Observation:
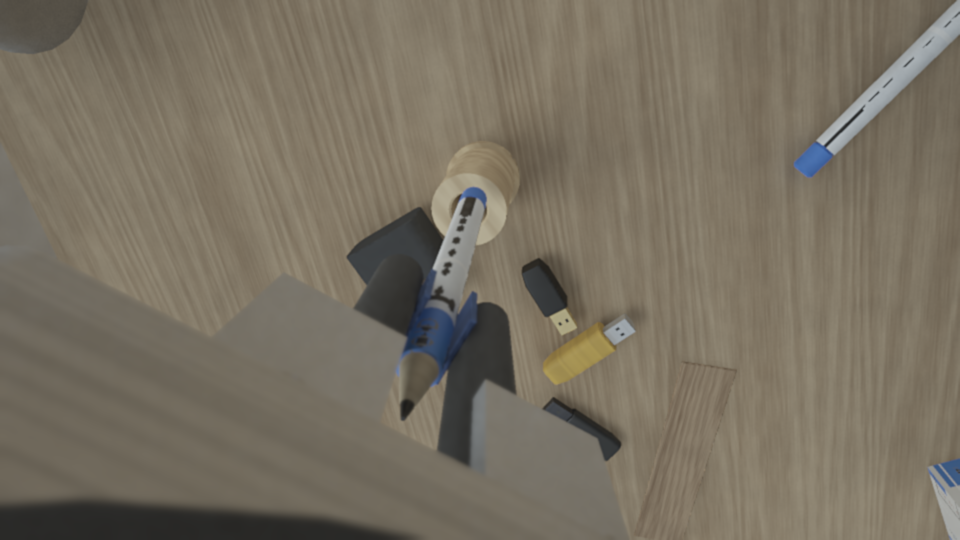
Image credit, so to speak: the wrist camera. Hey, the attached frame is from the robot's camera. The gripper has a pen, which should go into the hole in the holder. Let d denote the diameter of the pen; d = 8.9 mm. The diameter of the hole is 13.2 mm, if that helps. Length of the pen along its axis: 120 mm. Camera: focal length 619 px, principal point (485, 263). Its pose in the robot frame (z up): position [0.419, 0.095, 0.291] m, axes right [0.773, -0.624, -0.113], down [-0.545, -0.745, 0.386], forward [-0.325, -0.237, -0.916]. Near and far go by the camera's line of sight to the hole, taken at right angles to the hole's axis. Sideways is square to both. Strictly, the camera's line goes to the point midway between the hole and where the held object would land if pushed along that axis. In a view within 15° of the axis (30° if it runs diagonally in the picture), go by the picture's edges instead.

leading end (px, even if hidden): (474, 198)
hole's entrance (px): (468, 210)
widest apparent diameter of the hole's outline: 37 px
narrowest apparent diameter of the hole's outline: 34 px
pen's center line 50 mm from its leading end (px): (456, 254)
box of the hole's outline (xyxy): [450, 192, 486, 227]
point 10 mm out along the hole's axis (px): (464, 219)
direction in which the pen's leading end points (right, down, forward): [0.08, -0.40, 0.91]
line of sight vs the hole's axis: 20°
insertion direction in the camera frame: [0.11, -0.39, 0.92]
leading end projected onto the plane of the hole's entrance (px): (477, 191)
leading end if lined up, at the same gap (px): (465, 218)
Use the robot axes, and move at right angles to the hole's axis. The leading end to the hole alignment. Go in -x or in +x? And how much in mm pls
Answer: -x, 7.0 mm
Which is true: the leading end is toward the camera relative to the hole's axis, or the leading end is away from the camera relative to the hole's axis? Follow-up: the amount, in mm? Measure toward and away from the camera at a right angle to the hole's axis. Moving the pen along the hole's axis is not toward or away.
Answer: toward, 7.9 mm
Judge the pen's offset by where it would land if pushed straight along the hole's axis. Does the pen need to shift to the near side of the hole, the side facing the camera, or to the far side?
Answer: far
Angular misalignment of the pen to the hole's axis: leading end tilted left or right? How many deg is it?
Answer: left, 2°
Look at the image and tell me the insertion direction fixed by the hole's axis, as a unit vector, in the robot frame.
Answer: [0.00, 0.00, -1.00]
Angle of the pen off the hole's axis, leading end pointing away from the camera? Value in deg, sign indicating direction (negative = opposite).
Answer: 0
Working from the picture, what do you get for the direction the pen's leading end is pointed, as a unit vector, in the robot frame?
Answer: [-0.01, 0.03, -1.00]
